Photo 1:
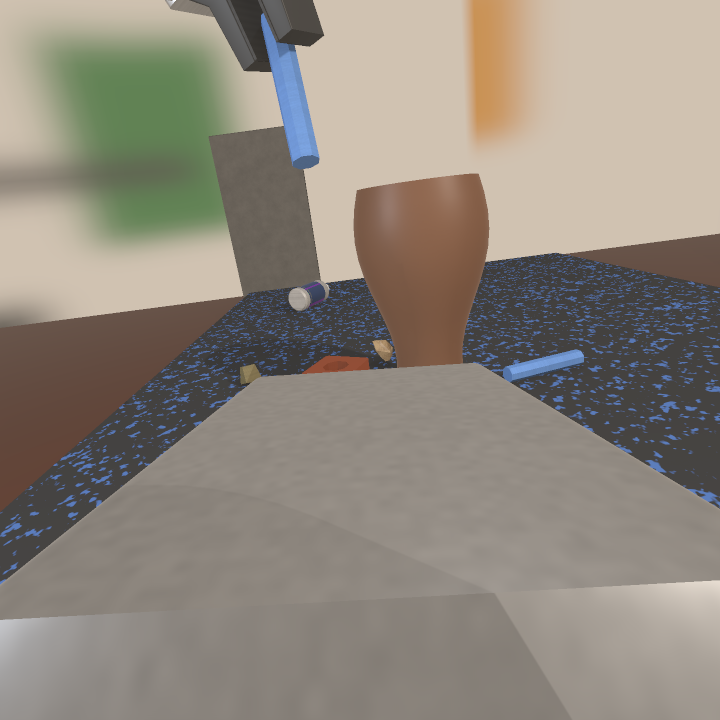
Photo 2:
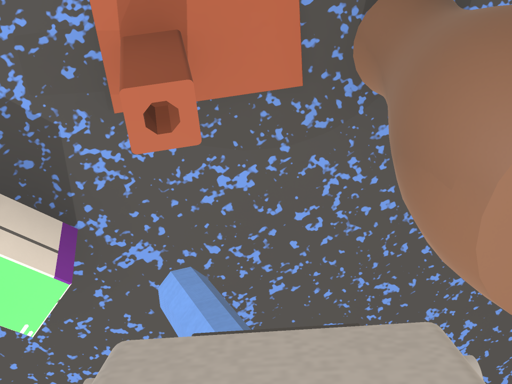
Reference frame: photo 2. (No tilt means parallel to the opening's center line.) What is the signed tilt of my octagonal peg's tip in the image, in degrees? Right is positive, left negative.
-13°
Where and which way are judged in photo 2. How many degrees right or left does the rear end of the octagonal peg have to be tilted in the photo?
13° left.
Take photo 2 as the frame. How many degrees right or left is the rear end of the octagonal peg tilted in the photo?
13° right.
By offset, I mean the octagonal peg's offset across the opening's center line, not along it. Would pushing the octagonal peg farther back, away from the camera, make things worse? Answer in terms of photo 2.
Yes
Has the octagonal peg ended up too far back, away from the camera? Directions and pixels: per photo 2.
Yes
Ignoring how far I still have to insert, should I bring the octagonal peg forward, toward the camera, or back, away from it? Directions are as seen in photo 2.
I should bring it forward.
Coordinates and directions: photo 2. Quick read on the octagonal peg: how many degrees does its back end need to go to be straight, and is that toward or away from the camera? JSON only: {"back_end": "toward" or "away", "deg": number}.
{"back_end": "away", "deg": 14}
